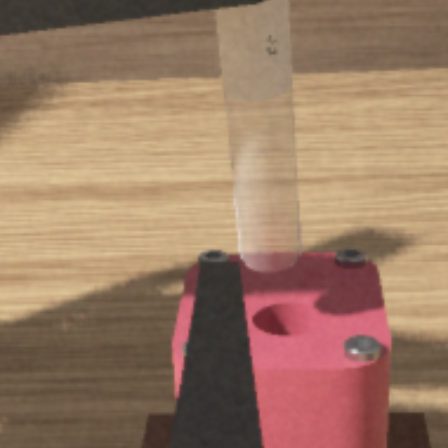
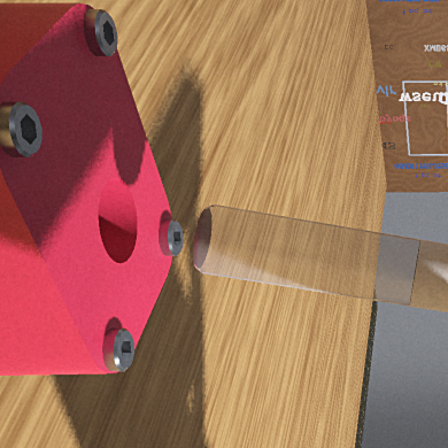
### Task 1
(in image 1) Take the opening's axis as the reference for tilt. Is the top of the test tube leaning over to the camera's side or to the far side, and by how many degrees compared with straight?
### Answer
To the camera's side, 11 degrees.
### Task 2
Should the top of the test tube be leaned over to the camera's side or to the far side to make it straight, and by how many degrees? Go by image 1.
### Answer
To the far side, 11 degrees.
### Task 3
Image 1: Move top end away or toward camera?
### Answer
away
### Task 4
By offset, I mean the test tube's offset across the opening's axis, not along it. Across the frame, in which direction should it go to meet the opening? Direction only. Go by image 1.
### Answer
right
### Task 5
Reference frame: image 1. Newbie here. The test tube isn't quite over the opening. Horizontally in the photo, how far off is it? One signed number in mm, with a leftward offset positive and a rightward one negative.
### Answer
+3.0 mm
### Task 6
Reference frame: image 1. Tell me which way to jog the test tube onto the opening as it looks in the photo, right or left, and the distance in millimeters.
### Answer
Right, 3.0 millimeters
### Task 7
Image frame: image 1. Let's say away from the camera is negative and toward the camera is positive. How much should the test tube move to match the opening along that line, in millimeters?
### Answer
-1.3 mm
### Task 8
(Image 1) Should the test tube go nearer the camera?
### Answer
No
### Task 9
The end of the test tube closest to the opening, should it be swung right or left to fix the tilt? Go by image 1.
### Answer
It should be swung left.
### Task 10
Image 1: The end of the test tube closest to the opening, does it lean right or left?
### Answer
It leans right.
